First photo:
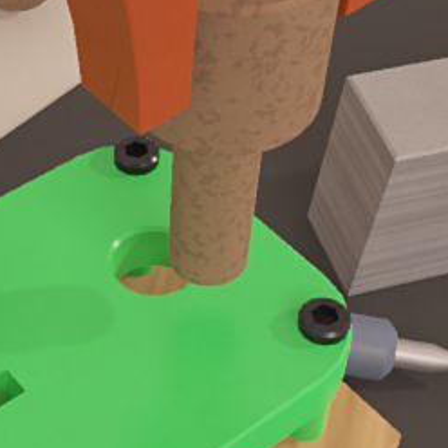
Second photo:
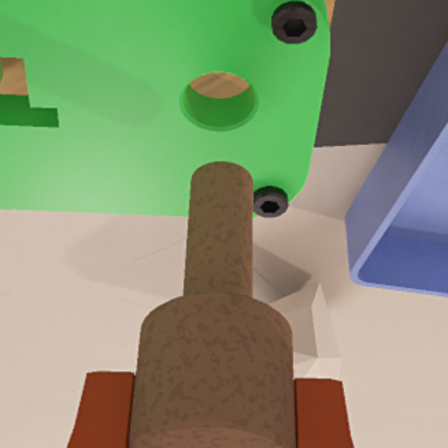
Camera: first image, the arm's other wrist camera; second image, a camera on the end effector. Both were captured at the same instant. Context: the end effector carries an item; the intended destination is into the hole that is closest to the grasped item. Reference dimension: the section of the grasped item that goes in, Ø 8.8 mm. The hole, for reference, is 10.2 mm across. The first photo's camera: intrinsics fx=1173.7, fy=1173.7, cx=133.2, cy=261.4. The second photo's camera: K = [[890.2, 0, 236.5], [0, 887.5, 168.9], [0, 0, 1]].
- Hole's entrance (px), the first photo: (154, 259)
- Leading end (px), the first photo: (208, 255)
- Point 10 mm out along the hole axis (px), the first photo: (154, 200)
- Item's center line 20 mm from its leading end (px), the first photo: (219, 124)
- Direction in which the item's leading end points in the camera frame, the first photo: [0.00, 0.63, 0.78]
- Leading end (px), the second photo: (222, 182)
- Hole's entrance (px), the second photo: (219, 102)
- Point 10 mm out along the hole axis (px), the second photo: (218, 152)
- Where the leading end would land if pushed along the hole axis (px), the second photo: (222, 145)
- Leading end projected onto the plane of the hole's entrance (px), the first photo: (205, 298)
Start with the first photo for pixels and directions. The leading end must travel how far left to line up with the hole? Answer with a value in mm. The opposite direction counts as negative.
6.1
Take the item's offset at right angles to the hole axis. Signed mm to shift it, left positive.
6.1 mm
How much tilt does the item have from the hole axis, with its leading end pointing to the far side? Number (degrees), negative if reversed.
2
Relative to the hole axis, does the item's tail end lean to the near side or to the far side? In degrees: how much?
2 degrees to the near side
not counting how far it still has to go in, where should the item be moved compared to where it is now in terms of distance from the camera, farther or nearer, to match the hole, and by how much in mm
farther, 5.7 mm
